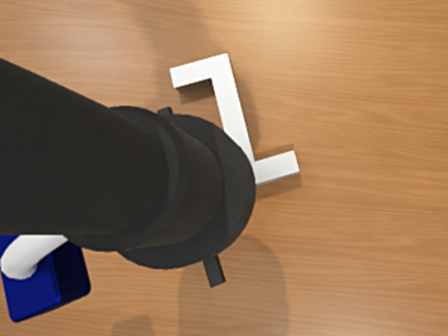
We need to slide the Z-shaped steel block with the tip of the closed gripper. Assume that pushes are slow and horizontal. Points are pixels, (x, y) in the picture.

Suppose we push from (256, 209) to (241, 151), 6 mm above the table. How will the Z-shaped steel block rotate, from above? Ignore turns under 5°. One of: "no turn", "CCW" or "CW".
no turn
